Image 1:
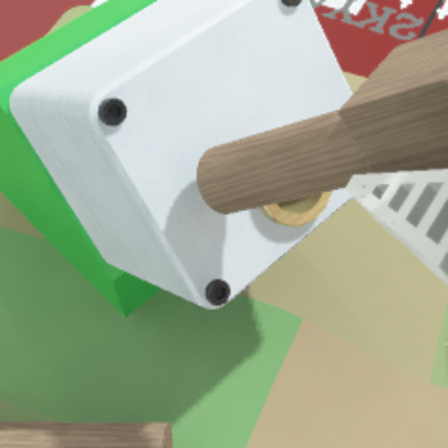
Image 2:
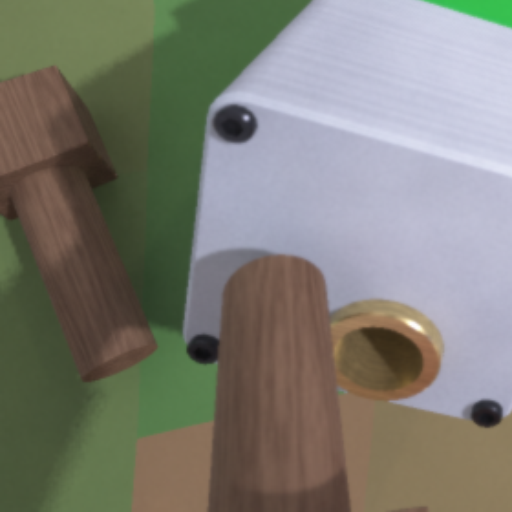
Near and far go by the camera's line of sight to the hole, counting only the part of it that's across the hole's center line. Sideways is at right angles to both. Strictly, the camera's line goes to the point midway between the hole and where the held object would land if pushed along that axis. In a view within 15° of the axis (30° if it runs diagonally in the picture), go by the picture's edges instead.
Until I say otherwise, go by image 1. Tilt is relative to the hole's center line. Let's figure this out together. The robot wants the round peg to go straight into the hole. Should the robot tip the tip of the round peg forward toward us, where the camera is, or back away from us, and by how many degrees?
Back away from us, 11 degrees.

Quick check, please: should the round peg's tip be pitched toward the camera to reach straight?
No

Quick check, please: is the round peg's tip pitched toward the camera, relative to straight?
Yes

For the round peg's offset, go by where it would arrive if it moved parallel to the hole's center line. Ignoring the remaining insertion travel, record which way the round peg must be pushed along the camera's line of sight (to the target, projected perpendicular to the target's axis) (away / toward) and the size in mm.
Away, 25.9 mm

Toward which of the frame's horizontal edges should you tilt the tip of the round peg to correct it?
Toward the top edge
